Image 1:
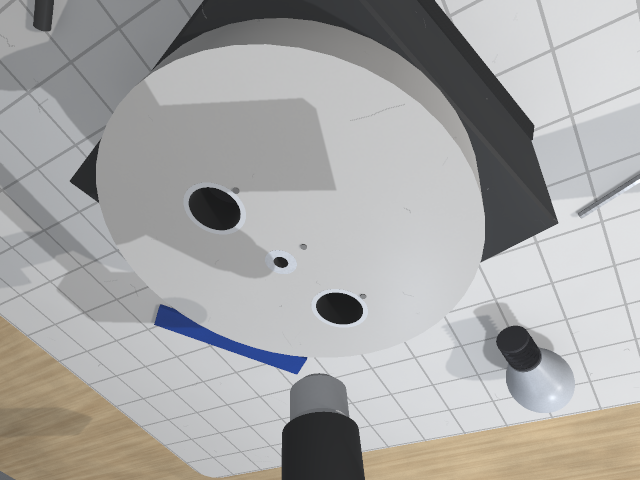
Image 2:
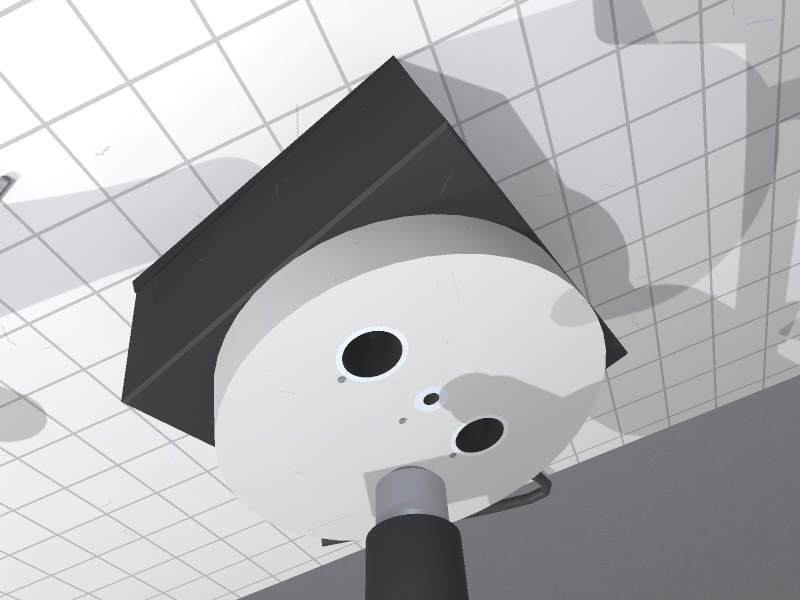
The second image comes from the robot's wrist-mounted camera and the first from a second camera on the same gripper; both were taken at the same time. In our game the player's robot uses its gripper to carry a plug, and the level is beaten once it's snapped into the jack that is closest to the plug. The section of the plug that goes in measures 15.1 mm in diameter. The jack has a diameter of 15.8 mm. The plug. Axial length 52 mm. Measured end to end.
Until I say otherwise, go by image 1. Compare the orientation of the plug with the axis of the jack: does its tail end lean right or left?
Right

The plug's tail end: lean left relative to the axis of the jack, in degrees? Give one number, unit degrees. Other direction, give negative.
-12

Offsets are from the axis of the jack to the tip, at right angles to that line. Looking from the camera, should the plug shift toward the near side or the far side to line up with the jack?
Far side

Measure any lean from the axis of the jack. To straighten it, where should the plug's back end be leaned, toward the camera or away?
It should be leaned away from the camera.

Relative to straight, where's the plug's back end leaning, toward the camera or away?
It's leaning toward the camera.
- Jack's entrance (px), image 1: [339, 308]
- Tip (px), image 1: [317, 385]
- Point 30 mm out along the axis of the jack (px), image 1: [325, 388]
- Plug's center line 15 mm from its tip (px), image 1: [320, 437]
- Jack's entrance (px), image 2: [372, 354]
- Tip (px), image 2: [410, 480]
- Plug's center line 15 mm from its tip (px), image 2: [413, 545]
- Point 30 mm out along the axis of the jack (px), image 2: [402, 446]
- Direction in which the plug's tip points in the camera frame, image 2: [-0.04, -0.62, 0.78]
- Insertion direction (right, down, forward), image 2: [-0.26, -0.59, 0.77]
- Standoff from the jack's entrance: 0.0338 m
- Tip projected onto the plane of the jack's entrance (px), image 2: [375, 374]
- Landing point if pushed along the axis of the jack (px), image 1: [335, 294]
